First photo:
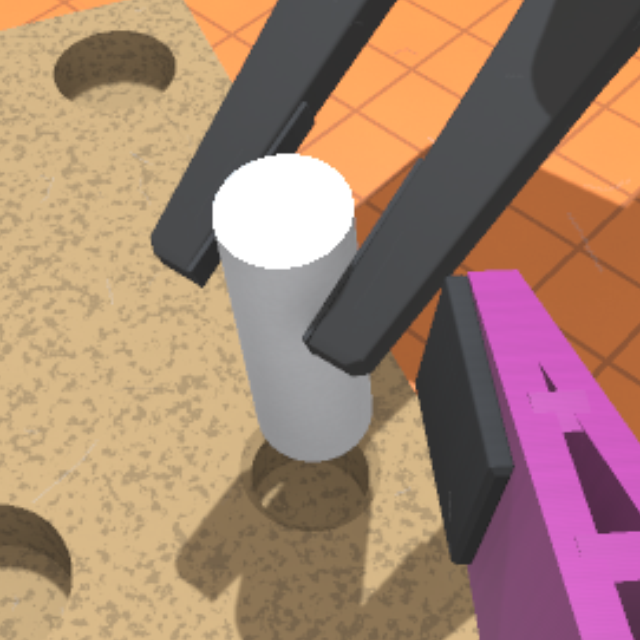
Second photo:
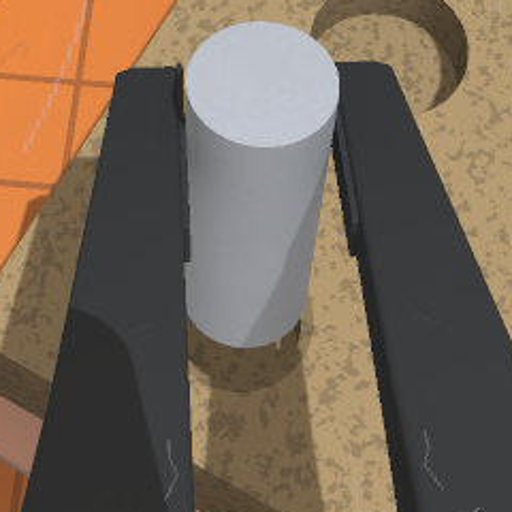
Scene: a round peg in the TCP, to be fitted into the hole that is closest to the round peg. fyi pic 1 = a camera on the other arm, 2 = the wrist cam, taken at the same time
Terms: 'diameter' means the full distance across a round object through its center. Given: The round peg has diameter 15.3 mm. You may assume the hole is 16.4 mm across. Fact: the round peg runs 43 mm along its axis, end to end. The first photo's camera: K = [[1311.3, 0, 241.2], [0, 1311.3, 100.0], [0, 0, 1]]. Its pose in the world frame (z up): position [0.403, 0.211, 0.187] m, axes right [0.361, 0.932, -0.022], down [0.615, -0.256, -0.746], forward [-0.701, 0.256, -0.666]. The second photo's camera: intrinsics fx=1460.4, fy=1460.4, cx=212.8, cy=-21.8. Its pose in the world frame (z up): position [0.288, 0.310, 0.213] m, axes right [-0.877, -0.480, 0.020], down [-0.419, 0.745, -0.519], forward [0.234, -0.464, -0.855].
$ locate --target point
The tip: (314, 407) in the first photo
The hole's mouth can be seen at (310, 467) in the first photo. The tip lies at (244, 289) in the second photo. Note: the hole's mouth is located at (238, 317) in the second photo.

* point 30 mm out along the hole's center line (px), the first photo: (313, 330)
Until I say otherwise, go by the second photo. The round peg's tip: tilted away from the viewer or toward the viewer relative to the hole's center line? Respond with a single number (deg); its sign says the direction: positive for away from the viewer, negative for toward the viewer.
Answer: -8
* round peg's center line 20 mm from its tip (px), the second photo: (251, 204)
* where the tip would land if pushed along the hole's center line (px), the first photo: (312, 462)
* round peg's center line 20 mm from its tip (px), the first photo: (301, 326)
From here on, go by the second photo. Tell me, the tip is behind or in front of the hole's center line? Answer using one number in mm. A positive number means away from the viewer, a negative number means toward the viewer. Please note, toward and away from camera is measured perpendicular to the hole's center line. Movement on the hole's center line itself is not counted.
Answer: -0.8
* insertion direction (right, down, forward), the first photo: [0.02, 0.75, 0.67]
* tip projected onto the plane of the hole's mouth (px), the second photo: (240, 323)
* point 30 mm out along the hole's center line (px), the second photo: (248, 231)
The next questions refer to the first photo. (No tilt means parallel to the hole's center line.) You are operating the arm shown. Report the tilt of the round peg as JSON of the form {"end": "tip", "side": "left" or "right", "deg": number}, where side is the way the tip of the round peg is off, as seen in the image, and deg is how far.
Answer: {"end": "tip", "side": "right", "deg": 5}
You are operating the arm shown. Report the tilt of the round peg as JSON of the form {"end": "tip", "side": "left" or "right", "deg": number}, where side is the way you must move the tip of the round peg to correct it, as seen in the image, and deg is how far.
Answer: {"end": "tip", "side": "left", "deg": 5}
